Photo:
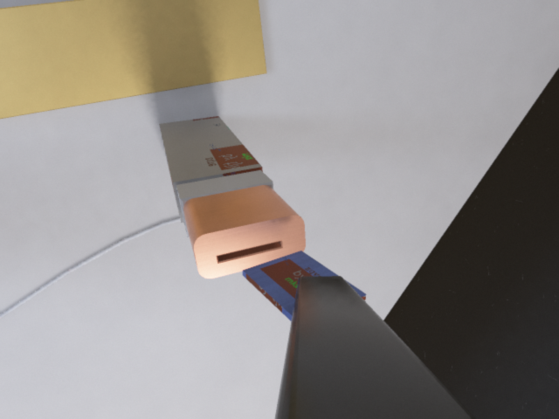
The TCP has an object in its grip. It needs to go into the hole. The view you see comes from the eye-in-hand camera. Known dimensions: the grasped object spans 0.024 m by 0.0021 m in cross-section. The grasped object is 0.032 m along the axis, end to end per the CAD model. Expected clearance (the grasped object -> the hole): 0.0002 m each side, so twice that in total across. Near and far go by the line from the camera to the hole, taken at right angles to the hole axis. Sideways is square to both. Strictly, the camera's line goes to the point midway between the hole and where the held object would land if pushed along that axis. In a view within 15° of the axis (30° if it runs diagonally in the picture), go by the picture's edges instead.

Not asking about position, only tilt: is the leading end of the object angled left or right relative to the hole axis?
Left
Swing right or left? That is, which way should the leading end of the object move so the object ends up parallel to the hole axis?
Right
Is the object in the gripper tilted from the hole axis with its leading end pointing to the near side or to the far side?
Near side
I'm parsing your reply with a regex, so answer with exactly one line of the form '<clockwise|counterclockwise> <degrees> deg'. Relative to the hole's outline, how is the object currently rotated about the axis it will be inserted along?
clockwise 5 deg
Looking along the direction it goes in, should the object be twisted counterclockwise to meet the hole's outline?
Yes.
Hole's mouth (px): (250, 251)
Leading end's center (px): (272, 262)
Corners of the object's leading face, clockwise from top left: (242, 269), (300, 250), (300, 255), (242, 275)
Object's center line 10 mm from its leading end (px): (289, 275)
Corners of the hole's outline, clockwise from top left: (217, 256), (281, 241), (281, 247), (218, 262)
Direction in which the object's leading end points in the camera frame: [-0.56, -0.32, 0.76]
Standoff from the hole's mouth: 12.7 mm
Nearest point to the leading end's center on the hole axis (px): (260, 268)
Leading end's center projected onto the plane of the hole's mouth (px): (262, 245)
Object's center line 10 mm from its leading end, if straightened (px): (282, 277)
